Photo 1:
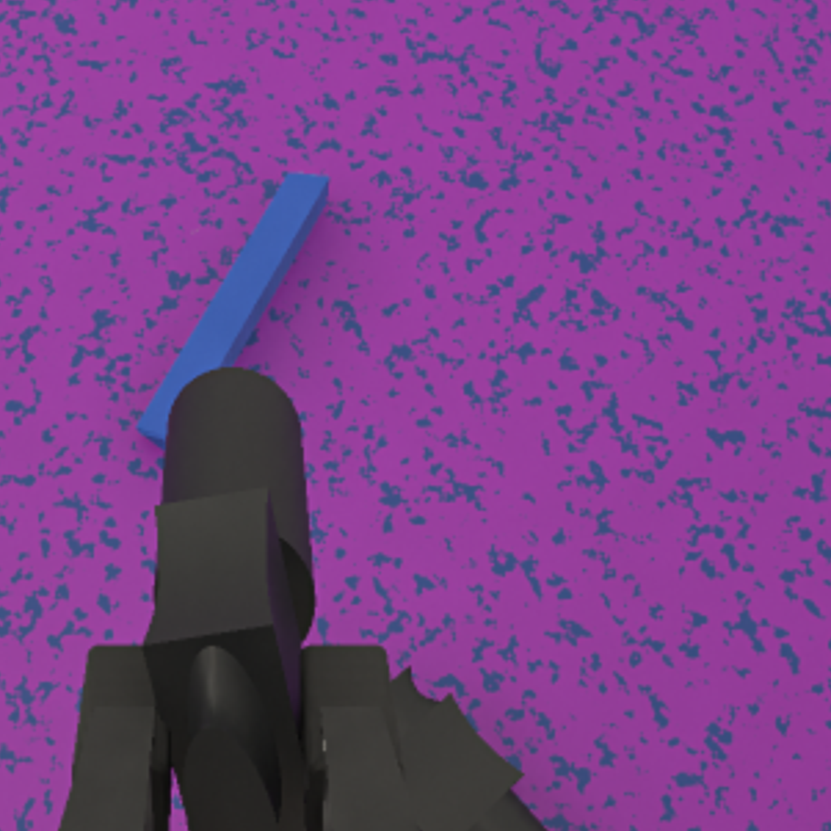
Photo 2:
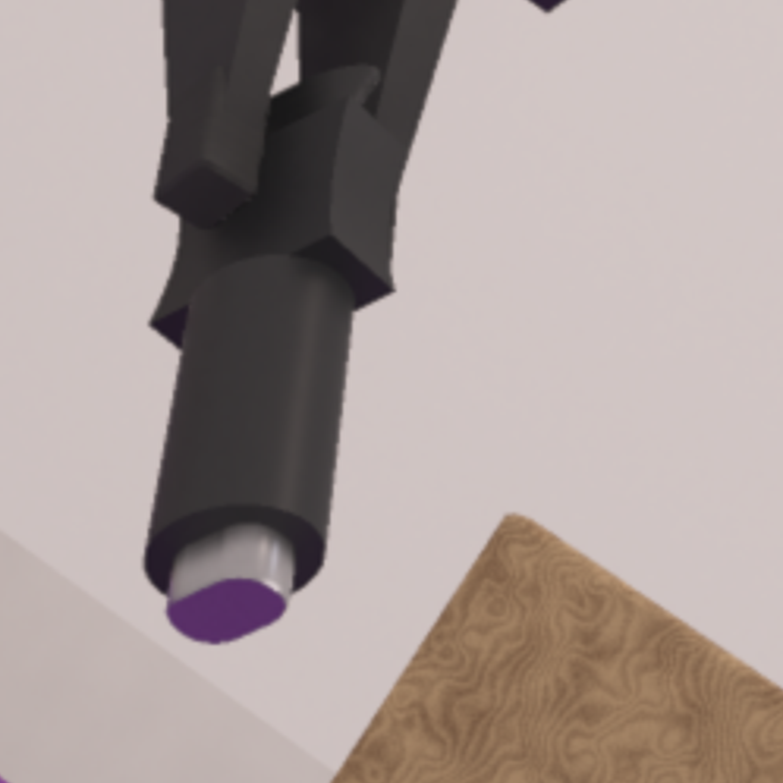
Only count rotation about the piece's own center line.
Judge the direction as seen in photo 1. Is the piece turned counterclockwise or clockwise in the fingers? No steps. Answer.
counterclockwise
